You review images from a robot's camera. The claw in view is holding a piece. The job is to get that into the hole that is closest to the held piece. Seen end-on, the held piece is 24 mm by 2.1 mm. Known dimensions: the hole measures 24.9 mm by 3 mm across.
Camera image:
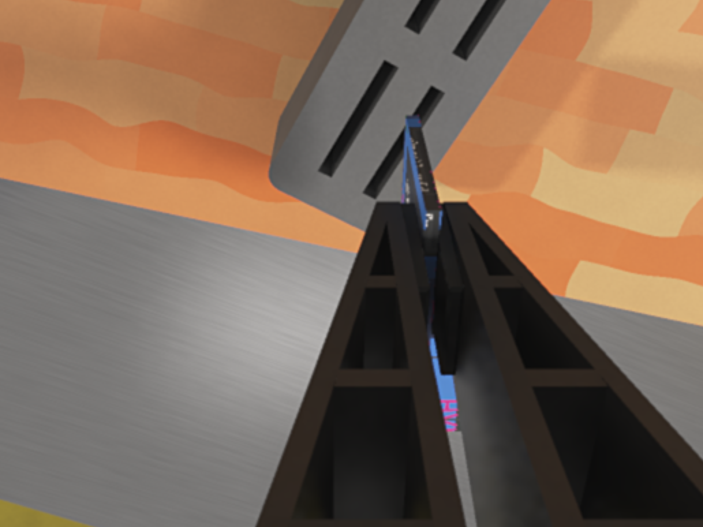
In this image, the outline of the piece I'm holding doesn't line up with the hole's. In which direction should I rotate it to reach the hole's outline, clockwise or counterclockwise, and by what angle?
Clockwise, 28.7°.
